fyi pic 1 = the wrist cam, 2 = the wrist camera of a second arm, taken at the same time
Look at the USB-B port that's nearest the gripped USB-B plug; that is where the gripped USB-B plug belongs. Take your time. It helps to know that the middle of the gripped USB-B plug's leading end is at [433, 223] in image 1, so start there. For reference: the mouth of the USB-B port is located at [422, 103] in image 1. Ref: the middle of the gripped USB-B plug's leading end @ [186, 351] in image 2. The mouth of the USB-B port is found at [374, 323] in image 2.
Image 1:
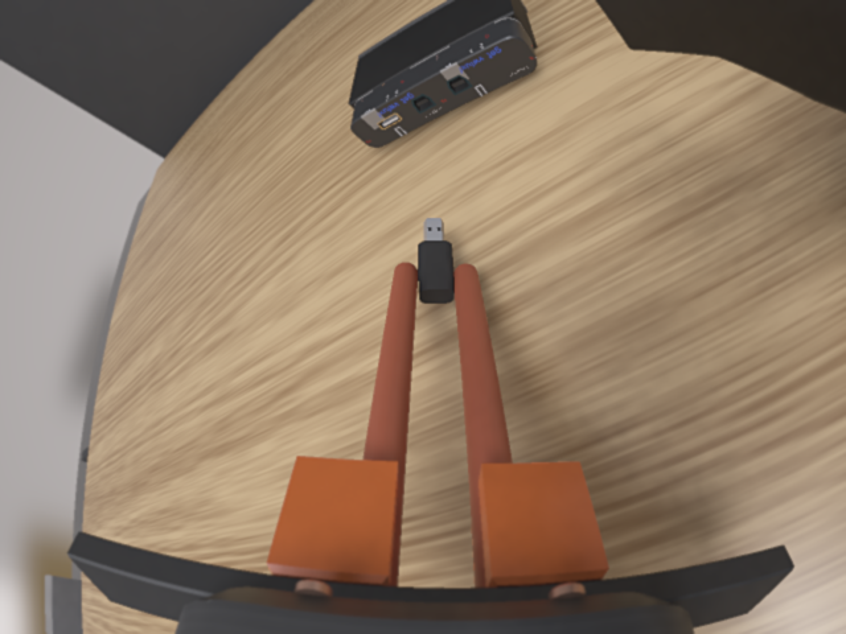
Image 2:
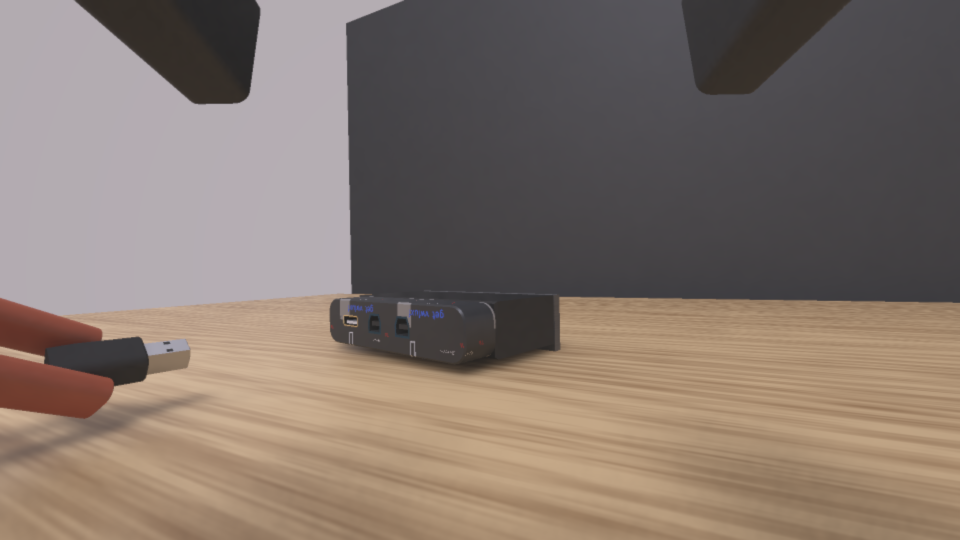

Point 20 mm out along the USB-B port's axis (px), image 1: [421, 128]
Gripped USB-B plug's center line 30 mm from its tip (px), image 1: [436, 288]
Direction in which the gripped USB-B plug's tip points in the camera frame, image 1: [-0.01, -0.89, 0.45]
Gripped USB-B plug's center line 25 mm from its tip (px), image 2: [87, 366]
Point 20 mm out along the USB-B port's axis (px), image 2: [338, 328]
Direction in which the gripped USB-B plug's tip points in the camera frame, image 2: [0.62, -0.02, 0.79]
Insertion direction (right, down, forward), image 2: [0.66, -0.02, 0.75]
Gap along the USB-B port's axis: 82 mm
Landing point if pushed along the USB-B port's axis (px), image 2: [383, 325]
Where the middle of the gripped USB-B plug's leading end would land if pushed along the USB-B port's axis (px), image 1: [434, 96]

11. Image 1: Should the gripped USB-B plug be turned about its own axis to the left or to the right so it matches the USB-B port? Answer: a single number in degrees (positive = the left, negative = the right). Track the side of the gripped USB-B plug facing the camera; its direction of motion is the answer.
36

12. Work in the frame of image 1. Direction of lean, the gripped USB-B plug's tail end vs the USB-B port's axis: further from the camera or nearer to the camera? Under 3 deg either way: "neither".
neither

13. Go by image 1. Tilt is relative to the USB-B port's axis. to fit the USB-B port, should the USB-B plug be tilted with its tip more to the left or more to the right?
right

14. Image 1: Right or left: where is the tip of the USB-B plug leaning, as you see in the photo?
left

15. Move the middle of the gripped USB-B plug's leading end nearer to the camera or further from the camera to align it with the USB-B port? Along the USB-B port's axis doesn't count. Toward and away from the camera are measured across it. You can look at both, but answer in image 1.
Further

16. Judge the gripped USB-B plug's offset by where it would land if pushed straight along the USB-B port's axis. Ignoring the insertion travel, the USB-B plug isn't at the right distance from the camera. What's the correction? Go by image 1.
Move it farther from the camera.
